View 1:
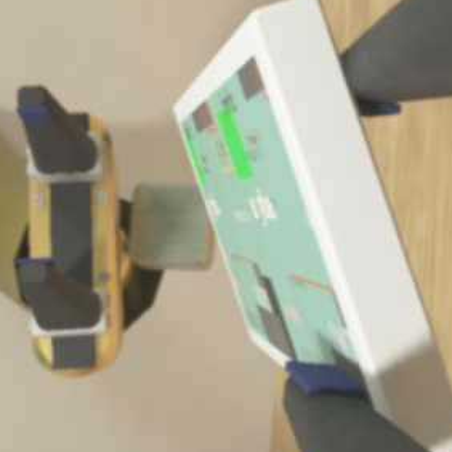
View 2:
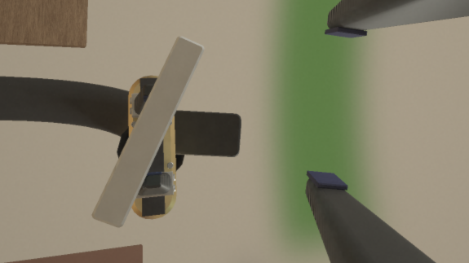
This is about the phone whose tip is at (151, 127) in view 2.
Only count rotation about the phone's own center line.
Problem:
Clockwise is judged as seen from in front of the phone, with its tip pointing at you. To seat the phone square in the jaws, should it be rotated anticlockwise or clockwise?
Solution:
anticlockwise
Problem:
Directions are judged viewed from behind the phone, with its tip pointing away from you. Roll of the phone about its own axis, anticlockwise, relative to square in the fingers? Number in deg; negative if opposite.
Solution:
26.1
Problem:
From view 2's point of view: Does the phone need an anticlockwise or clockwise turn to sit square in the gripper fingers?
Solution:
anticlockwise
